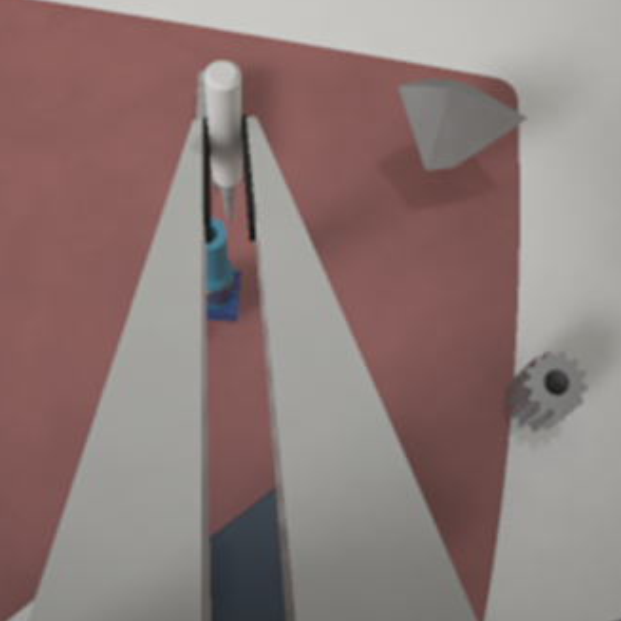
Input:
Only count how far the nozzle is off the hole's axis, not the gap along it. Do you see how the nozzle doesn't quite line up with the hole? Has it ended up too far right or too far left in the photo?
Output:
It's ended up too far right.
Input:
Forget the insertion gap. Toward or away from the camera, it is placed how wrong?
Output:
Too much toward the camera
